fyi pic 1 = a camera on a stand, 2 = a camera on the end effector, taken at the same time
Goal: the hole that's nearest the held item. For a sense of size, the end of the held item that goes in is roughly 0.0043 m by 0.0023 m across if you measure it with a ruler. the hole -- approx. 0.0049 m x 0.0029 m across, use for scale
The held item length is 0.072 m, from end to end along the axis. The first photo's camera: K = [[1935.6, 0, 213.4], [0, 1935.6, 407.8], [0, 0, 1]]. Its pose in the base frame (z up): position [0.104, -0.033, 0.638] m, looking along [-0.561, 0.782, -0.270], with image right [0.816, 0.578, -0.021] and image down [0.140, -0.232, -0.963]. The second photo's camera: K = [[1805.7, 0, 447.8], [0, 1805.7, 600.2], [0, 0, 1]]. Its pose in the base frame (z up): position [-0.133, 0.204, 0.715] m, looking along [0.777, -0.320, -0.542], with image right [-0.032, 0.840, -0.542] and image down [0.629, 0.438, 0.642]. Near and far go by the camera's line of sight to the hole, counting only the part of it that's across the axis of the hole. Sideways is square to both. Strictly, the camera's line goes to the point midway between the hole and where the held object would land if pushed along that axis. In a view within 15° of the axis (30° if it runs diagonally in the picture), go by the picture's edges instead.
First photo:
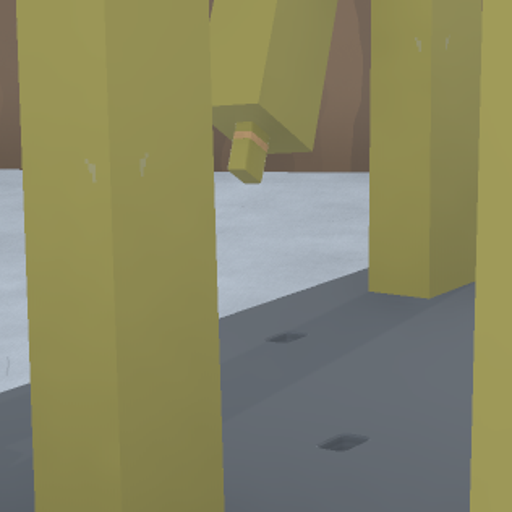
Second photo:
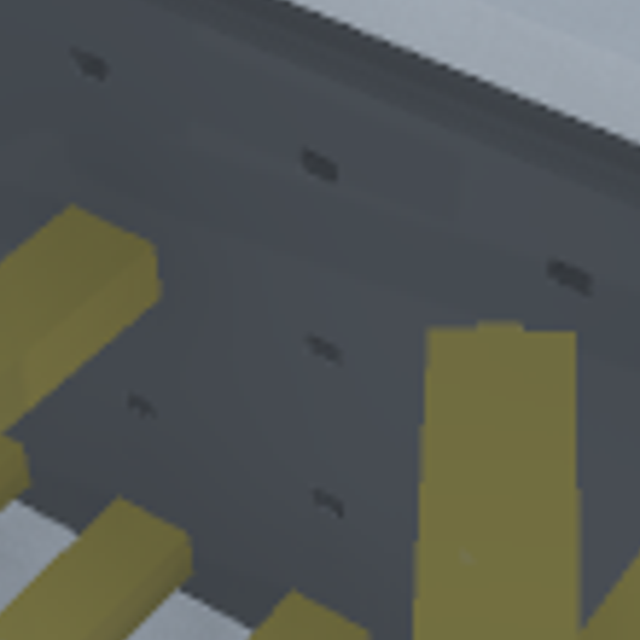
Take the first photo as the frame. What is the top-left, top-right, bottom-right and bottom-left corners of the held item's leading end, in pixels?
[226, 169], [244, 168], [262, 183], [244, 184]
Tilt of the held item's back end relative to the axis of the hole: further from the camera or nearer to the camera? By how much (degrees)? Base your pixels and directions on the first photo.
29.9 degrees further
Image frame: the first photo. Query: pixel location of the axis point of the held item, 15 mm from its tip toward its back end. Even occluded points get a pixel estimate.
[267, 53]
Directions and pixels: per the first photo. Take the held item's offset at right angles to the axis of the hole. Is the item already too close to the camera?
No
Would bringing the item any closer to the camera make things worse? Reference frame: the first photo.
No
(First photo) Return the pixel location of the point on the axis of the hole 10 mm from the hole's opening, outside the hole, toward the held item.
[285, 248]
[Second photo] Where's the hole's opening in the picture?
[569, 278]
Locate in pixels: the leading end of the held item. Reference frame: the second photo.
[500, 332]
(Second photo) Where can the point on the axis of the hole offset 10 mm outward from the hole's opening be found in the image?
[517, 333]
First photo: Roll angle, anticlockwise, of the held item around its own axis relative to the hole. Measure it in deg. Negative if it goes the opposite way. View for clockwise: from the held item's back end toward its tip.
+2.9
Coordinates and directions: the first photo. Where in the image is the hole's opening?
[286, 337]
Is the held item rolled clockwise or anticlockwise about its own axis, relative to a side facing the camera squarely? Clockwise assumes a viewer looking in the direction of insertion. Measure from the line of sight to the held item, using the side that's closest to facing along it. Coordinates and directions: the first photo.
Clockwise
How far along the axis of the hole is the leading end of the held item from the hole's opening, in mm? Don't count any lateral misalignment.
17.1 mm
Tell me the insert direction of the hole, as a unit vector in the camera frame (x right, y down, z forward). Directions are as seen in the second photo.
[0.54, -0.64, 0.54]
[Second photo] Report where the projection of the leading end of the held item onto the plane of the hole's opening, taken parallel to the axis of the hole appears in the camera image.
[592, 234]
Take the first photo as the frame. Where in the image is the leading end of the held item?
[244, 176]
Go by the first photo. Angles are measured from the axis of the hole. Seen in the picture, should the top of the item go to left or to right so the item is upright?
left
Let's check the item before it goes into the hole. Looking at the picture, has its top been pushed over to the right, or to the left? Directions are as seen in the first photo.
Right
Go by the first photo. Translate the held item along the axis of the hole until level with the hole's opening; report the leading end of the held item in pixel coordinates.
[247, 326]
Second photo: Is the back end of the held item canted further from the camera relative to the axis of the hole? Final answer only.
No
